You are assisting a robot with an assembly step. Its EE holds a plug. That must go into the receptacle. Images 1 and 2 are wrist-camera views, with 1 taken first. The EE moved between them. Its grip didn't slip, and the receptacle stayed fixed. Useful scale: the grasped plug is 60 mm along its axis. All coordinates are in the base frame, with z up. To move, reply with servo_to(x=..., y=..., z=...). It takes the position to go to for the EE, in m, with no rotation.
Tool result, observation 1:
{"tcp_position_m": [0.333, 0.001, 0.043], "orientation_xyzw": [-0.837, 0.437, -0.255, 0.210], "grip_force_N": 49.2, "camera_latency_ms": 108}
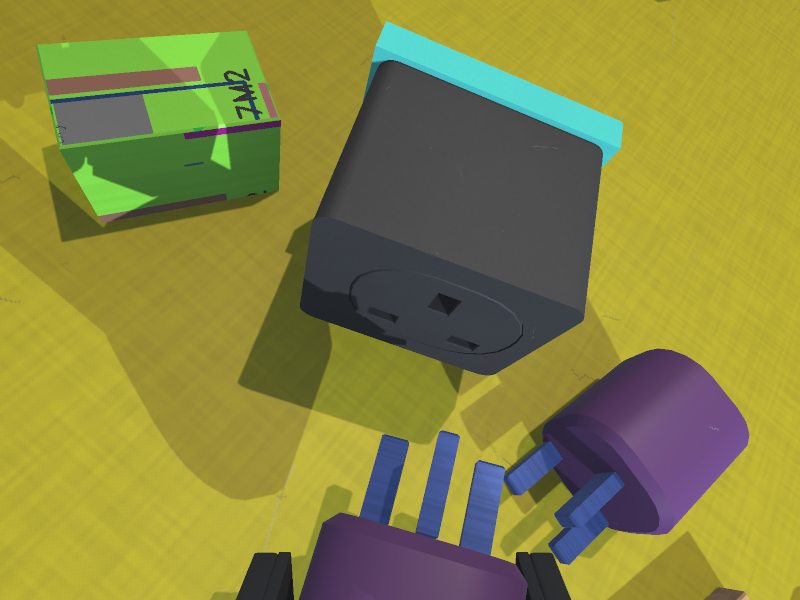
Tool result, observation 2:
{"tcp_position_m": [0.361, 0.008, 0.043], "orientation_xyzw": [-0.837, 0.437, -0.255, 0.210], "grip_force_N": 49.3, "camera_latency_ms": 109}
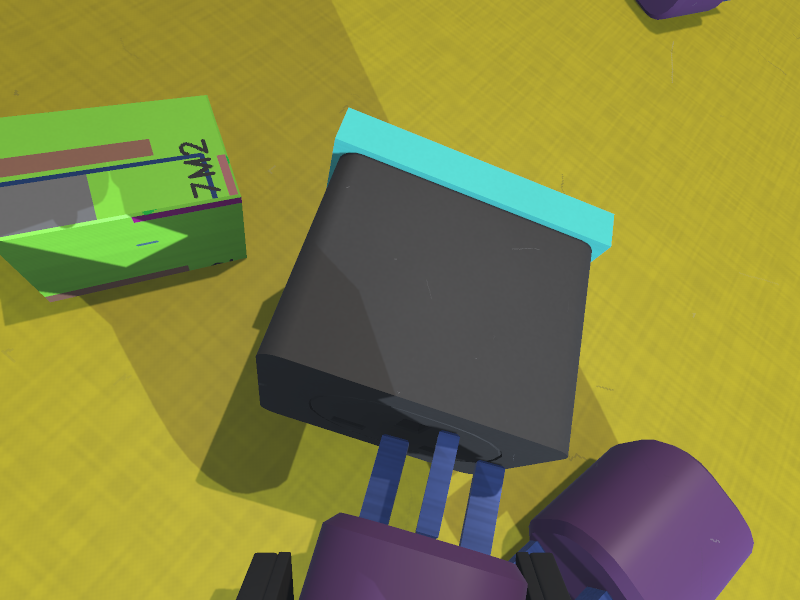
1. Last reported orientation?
[-0.837, 0.437, -0.255, 0.210]
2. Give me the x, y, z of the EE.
[0.361, 0.008, 0.043]
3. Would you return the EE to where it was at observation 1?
servo_to(x=0.333, y=0.001, z=0.043)
